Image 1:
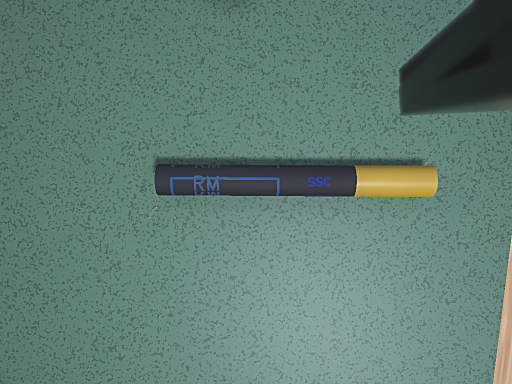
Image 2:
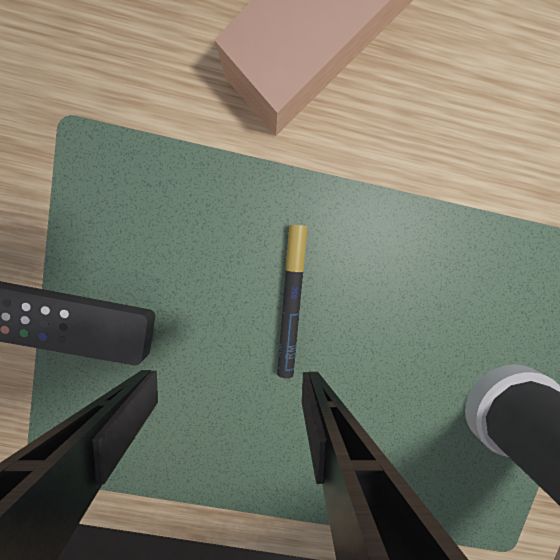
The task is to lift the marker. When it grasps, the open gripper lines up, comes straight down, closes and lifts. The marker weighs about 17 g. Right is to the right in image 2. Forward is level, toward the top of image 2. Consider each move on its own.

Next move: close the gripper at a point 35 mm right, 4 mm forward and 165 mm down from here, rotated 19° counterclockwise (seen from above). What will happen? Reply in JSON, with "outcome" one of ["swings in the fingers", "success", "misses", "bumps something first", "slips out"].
{"outcome": "success"}

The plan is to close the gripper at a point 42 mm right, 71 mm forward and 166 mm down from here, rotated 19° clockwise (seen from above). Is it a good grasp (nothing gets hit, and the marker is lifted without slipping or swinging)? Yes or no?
No

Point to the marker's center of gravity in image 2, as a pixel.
(291, 302)

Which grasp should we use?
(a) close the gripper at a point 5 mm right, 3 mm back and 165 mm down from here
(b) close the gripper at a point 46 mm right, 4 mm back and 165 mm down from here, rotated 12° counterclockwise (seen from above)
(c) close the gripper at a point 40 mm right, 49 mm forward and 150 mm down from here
(b)

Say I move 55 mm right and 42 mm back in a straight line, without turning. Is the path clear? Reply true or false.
true

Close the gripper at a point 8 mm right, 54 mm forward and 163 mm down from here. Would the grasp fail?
Yes

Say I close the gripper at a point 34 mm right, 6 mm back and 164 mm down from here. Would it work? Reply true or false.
true

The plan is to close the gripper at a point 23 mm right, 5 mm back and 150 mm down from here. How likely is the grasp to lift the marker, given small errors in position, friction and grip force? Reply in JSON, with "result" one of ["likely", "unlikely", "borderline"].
{"result": "unlikely"}

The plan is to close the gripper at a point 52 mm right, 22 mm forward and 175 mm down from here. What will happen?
A finger hits the table on the way in.
